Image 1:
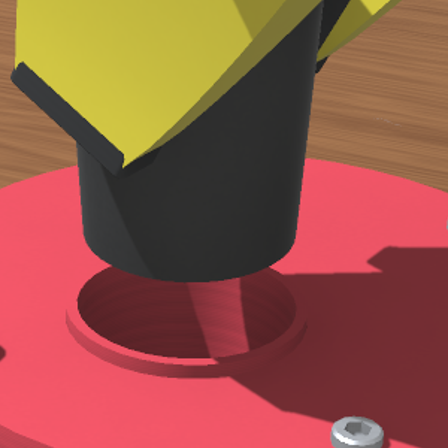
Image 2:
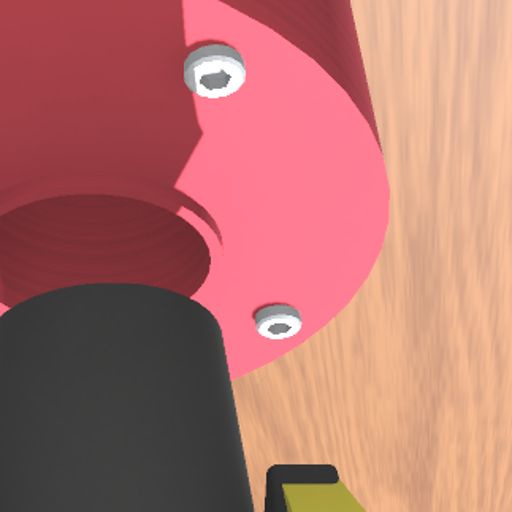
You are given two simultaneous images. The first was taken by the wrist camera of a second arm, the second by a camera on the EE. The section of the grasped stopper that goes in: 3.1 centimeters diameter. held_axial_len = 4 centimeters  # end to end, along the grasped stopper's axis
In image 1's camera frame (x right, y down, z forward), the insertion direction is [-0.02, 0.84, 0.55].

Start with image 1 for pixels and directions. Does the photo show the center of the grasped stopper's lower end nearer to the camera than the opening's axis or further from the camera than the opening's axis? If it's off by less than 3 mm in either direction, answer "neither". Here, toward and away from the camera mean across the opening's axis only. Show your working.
Image 1: leading end at (189, 229), opening at (186, 303)
Image 2: leading end at (103, 347), opening at (91, 265)
Let g be the gap along the axis, d the offset away from image 1's camera, and s the offset to the right in image 1
s ≈ 0.0 mm
In image 1 it looks 10.1 mm out along the axis: 0.88 g + 0.48 d = 10.1
In image 2 it looks 1.6 mm across the axis (right is positive): -0.82 d - 0.57 s = 1.6
Solving: g = 12.5 mm, d = -2.0 mm
Answer: neither
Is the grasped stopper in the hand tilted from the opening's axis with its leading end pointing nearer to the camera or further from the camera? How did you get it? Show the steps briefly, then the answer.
If it were straight, the grasped stopper would be seen about 64° from end-on
It's seen about 62° from end-on
Its tail end leans 64 - 62 = 2° nearer to the camera, so its leading end points further from the camera
Answer: further
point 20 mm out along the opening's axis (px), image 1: (192, 173)
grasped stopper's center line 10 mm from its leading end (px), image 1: (190, 162)
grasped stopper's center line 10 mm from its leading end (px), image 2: (107, 423)
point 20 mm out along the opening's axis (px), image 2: (89, 407)
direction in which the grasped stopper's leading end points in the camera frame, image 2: [-0.05, -0.76, 0.65]
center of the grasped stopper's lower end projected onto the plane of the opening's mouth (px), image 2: (103, 261)
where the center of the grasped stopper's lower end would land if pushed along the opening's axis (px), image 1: (186, 309)
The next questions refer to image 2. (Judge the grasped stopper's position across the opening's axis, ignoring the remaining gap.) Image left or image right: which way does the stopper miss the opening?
Image right
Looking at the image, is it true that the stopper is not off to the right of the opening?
No
